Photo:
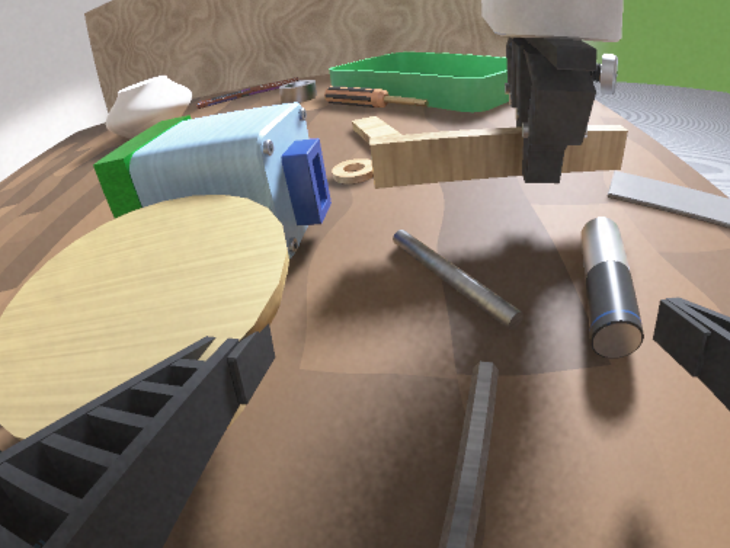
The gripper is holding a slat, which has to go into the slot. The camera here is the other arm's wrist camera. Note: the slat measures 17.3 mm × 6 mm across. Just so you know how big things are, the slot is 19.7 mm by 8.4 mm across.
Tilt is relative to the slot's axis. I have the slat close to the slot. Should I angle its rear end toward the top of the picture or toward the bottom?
Bottom
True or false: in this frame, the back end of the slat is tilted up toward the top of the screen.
True
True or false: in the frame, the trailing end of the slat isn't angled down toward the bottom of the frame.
True
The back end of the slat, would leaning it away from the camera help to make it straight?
No
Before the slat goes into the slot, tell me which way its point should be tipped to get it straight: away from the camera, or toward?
Away
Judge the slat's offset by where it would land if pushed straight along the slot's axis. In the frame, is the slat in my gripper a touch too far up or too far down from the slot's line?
up
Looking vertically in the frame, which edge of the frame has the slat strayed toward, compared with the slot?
The top edge
